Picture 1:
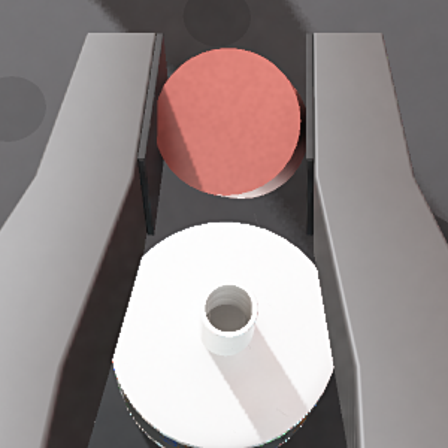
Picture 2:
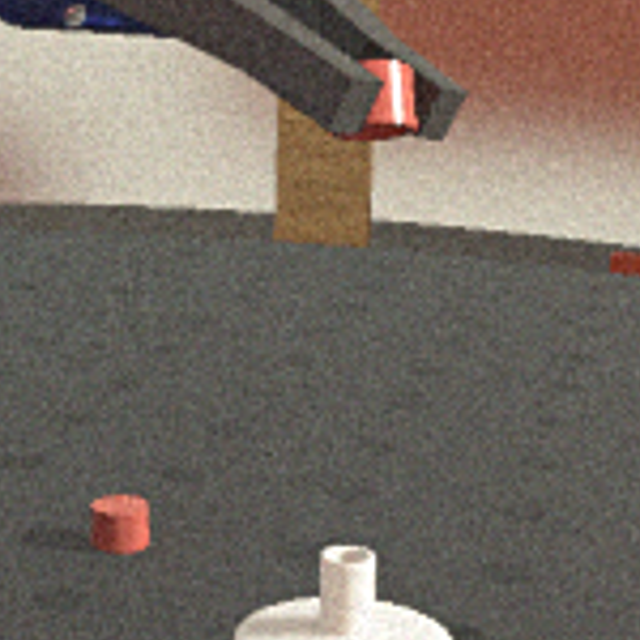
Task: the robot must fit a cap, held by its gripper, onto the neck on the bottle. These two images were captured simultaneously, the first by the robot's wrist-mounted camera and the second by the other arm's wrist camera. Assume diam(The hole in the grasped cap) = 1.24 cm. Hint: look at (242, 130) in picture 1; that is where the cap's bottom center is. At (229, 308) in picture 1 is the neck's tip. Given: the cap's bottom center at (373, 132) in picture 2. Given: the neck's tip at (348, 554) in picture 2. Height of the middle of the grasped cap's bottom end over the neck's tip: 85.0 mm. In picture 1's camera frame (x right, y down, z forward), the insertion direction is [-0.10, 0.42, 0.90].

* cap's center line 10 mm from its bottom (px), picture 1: (229, 123)
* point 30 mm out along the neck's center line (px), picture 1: (236, 262)
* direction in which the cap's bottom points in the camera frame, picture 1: [0.09, 0.12, 0.99]
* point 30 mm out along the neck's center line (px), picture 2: (354, 412)
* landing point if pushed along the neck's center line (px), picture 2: (353, 552)
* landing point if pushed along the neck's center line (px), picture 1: (219, 308)
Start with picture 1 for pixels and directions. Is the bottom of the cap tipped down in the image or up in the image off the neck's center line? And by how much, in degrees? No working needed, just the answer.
18° up
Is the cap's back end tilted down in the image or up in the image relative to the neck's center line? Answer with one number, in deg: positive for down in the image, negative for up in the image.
18
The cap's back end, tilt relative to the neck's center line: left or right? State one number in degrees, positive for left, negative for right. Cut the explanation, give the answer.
10
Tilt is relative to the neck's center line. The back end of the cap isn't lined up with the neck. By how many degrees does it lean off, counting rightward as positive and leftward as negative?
-10°
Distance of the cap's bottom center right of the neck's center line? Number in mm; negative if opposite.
-1.7
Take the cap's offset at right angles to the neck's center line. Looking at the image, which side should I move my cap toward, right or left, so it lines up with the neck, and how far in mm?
Right, 1.7 mm
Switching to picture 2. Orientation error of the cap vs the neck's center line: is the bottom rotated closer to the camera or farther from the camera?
closer
